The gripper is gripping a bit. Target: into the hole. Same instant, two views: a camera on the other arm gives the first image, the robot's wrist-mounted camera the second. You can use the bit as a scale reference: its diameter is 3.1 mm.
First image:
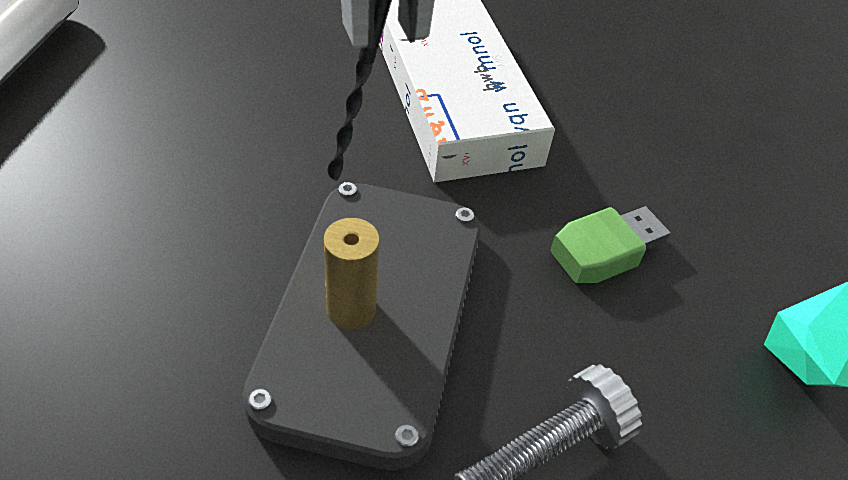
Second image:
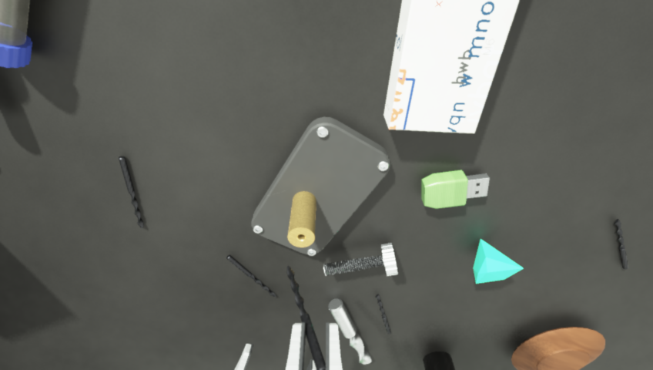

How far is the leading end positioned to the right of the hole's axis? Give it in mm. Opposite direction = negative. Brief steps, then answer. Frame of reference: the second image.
Leading end at (289, 268), hole at (301, 237)
Gap along the axis ≈ 19.6 mm
Pushed straight in, it lands at (293, 235)
Its miss has a component of 8.2 px left
Scale that way ≈ 2.15 px/mm
Offset = 8.2 / 2.15 = 3.8 mm
Answer: -3.8
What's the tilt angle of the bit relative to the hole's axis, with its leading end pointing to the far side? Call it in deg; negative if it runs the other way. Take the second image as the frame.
11
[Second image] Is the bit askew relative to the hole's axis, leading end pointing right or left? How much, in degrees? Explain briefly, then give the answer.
Leading end at (289, 268)
30 mm back along its center line: (307, 323)
If it were straight, that would be at (281, 336)
The difference has a component of 24.4 px right
At about 2.93 px/mm, that's 24.4 / 2.93 = 8.3 mm
Its rear end leans asin(8.3 / 30) = 16° that way, so its leading end points left
Answer: left, 16°
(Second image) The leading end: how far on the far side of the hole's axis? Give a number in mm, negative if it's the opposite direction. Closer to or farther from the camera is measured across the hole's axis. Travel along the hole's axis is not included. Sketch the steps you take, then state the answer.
The second image: leading end at (289, 268), hole at (301, 237)
The first image: leading end at (332, 176), hole at (351, 238)
Let g be the gap along the axis, d the offset away from the second image's camera, and s the offset to the right in the second image
s ≈ -3.8 mm
In the second image it looks 13.0 mm out along the axis: 0.69 g + 0.72 d + 0.01 s = 13.0
In the first image it looks 12.9 mm out along the axis: 0.65 g - 0.75 d + 0.11 s = 12.9
Solving: g = 19.7 mm, d = -0.7 mm
Answer: -0.7
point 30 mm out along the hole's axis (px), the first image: (351, 140)
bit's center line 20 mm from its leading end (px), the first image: (356, 92)
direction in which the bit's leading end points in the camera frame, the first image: [-0.30, 0.78, 0.54]
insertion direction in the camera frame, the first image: [-0.07, 0.65, 0.76]
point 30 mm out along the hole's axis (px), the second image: (296, 291)
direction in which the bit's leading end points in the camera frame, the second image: [-0.30, -0.41, 0.86]
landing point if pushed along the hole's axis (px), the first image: (334, 237)
